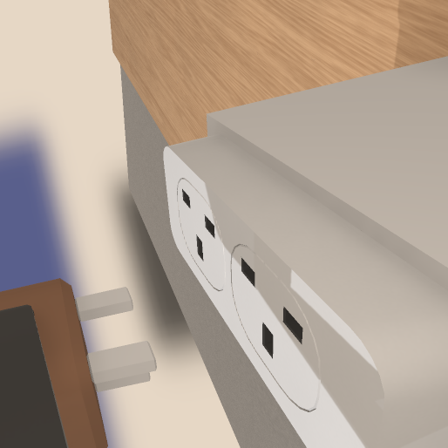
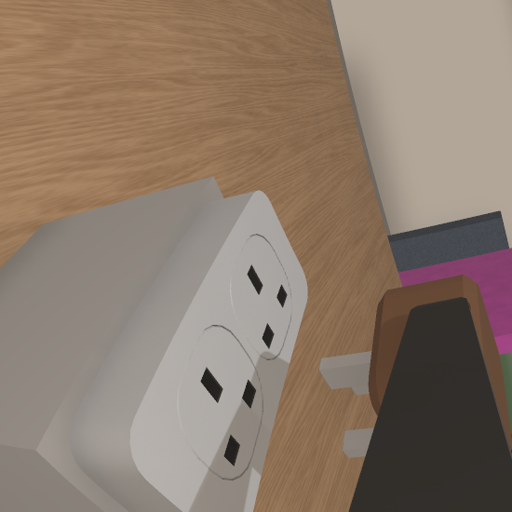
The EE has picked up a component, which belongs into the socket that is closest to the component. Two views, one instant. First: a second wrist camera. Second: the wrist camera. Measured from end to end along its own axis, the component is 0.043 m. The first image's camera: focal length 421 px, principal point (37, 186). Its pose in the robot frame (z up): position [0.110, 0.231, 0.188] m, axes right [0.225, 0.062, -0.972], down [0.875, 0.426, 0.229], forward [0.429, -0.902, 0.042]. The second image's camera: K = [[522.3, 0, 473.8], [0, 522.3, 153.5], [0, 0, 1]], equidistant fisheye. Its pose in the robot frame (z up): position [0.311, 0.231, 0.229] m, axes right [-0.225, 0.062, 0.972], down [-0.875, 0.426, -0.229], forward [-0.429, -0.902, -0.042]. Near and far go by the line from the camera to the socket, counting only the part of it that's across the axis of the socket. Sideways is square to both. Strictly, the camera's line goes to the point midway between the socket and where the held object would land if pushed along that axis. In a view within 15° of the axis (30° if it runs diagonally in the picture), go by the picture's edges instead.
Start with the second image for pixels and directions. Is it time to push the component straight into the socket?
Yes. It's lined up and straight, so slide it straight in.
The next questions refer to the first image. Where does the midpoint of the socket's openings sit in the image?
(267, 321)
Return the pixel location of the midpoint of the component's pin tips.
(144, 348)
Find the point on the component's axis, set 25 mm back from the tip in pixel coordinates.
(60, 366)
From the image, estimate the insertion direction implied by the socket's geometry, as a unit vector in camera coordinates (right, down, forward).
[0.97, -0.23, -0.04]
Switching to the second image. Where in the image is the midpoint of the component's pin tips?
(335, 391)
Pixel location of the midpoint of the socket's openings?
(225, 401)
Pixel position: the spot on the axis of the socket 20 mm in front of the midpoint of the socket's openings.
(283, 397)
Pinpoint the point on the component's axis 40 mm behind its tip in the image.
(483, 368)
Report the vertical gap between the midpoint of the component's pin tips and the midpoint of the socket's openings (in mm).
35.9 mm
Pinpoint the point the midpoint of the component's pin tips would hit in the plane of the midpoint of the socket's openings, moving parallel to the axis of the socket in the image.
(225, 401)
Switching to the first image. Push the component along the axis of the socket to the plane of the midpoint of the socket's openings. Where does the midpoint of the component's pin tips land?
(267, 321)
